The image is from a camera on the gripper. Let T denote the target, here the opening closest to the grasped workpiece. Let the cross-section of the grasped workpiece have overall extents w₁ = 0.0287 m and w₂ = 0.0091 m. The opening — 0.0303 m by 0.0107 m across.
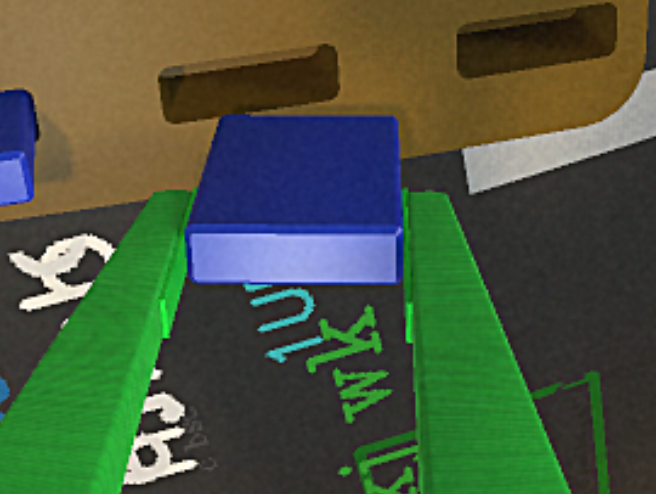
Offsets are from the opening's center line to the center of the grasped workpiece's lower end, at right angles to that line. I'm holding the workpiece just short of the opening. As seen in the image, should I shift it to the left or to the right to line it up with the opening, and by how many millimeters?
To the left, 5.8 mm

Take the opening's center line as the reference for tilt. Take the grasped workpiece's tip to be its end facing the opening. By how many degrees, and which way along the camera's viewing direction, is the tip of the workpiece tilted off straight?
9° away from the camera

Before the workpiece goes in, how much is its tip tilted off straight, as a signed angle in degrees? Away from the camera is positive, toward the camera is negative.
+9°

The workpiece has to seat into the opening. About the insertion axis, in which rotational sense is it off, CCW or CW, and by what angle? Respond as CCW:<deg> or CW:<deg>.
CW:3

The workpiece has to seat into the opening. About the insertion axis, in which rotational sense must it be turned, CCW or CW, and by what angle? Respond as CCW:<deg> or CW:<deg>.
CCW:3

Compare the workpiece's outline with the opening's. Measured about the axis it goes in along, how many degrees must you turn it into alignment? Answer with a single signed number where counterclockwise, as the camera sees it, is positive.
+3 degrees

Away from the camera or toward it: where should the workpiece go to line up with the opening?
Toward it

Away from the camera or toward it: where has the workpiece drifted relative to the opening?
Away from it

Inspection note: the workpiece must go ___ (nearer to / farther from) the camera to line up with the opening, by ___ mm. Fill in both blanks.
Nearer to, 6.4 mm

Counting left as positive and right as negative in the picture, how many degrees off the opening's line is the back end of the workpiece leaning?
12°

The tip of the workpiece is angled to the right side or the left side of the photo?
It is angled to the right side.

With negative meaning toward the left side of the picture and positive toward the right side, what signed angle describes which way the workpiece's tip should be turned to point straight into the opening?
-12°
